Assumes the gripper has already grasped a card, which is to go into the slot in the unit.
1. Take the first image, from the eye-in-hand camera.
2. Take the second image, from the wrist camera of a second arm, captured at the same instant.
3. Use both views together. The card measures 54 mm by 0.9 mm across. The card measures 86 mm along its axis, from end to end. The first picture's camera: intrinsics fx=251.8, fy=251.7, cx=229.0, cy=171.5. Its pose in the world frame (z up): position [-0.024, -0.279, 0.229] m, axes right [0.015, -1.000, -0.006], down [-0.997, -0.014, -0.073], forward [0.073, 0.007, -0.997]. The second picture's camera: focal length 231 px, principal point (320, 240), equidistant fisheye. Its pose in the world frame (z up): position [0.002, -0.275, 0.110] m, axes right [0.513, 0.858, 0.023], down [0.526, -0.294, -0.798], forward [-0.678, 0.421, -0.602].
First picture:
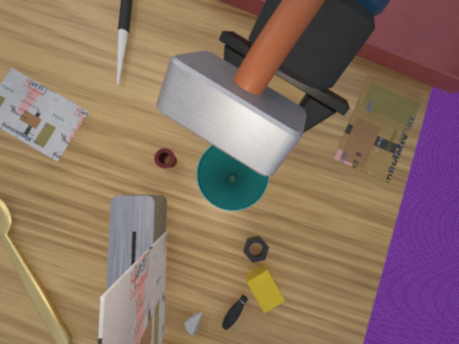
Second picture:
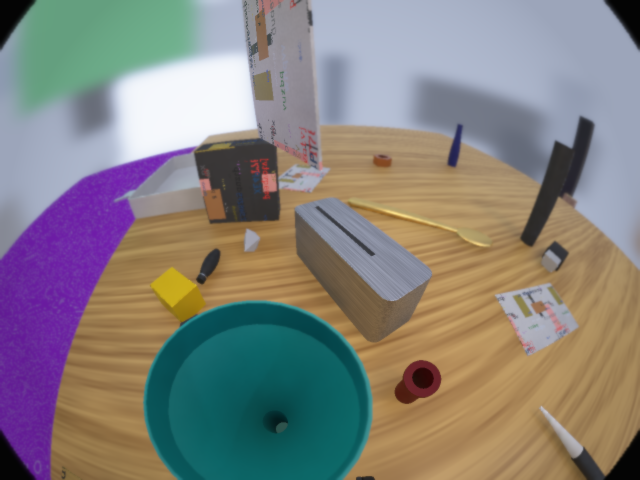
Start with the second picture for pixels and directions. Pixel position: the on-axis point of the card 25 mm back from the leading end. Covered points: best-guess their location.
(273, 80)
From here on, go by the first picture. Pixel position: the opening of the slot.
(132, 269)
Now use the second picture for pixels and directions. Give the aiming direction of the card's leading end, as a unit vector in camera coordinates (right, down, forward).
[0.06, 0.77, 0.64]
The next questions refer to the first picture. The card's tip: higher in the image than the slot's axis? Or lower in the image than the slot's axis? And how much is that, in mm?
9 mm higher
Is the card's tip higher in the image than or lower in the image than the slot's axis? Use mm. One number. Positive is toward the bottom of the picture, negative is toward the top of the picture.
-9
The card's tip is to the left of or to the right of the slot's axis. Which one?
Right
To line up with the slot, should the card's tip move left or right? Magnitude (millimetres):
37 mm left
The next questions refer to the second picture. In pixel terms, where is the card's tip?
(282, 149)
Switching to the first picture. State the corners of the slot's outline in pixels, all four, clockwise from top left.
(132, 231), (136, 231), (133, 308), (129, 308)
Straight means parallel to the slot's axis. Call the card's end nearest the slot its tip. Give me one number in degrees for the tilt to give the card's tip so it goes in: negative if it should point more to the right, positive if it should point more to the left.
-5.5°
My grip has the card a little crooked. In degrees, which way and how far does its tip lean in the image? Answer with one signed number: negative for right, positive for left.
5.5°
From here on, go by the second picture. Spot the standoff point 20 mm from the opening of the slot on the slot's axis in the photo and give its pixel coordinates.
(344, 195)
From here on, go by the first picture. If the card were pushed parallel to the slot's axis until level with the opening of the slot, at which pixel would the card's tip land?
(183, 256)
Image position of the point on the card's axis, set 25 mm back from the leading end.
(155, 302)
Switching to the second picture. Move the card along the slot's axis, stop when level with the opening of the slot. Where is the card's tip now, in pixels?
(288, 259)
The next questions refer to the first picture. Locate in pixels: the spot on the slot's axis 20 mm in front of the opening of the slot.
(121, 279)
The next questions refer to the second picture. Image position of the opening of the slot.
(341, 227)
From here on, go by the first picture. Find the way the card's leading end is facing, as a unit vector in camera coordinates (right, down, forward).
[-0.09, 0.07, 0.99]
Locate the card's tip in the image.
(164, 282)
